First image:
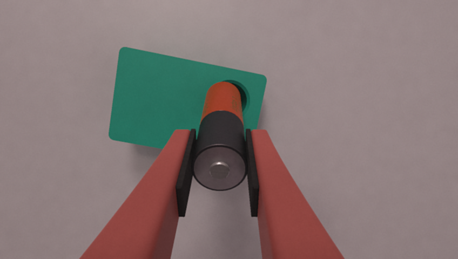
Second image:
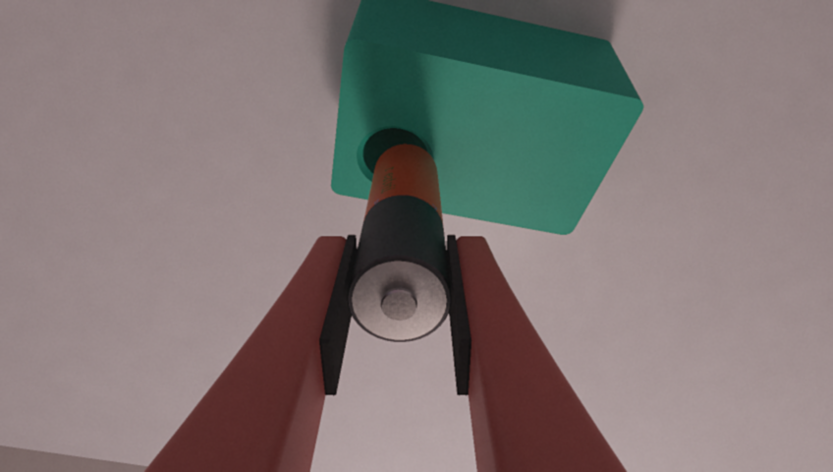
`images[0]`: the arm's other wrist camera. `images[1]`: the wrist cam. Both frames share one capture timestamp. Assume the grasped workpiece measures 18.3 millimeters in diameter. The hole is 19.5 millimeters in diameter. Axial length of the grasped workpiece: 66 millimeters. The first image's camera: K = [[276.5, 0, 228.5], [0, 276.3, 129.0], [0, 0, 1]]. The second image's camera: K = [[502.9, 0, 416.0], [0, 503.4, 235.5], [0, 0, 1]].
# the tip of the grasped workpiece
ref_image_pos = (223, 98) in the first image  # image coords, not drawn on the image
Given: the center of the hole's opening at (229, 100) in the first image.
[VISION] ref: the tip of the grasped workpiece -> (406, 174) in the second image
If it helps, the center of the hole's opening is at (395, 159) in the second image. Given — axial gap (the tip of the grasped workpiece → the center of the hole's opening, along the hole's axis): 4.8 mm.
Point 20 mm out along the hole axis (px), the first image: (231, 103)
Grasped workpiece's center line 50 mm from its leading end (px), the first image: (220, 145)
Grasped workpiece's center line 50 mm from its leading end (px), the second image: (401, 259)
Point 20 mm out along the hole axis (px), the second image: (389, 203)
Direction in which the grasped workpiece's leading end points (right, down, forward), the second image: [0.00, -0.45, 0.89]
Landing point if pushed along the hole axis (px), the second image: (407, 164)
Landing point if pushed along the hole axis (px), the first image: (223, 97)

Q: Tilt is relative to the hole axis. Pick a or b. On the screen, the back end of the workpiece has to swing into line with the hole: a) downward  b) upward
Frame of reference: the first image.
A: b

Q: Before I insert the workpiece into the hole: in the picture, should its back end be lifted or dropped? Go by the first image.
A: Lifted

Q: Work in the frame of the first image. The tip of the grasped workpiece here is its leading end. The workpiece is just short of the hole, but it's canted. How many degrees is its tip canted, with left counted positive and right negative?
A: -3°

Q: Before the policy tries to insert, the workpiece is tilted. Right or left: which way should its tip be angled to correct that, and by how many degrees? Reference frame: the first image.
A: Left, 3 degrees

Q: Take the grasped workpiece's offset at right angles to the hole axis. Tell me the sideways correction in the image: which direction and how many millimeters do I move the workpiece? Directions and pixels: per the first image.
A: Right, 3.5 mm

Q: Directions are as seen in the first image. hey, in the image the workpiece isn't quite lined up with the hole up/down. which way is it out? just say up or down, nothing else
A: up

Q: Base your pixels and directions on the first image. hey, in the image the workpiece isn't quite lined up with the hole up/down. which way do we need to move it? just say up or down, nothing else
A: down

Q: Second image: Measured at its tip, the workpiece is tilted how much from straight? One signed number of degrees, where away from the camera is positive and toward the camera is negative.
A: +17°

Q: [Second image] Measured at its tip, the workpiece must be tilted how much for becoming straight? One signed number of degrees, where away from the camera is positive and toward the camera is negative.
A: -17°
